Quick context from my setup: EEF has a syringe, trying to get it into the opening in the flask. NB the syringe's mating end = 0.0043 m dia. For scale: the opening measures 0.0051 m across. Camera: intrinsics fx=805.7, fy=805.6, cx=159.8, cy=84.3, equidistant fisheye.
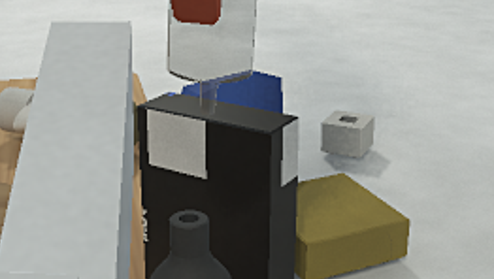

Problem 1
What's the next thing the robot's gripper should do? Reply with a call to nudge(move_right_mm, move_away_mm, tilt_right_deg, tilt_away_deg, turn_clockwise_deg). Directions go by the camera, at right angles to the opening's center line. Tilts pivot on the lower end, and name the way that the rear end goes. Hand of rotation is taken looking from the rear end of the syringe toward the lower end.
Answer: nudge(-5.1, 0.8, -4, 2, 0)
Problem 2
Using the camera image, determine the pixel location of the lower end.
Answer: [207, 112]
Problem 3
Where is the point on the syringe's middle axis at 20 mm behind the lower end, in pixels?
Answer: [211, 32]
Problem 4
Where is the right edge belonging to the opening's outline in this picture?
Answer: [198, 218]
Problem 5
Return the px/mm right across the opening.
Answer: 3.9
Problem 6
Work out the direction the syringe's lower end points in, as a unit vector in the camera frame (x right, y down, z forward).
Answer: [-0.03, 0.94, 0.33]
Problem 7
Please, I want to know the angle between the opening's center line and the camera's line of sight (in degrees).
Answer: 63°
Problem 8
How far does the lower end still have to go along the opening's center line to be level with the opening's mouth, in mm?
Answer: 28.5 mm
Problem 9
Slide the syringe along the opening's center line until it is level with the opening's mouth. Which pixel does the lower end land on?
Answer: [209, 219]
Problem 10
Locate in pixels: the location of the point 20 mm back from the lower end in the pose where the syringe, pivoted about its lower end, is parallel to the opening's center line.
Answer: [205, 31]
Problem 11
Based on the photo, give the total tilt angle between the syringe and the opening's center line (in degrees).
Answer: 4°
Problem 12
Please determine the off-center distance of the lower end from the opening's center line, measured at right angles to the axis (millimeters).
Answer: 5.2 mm
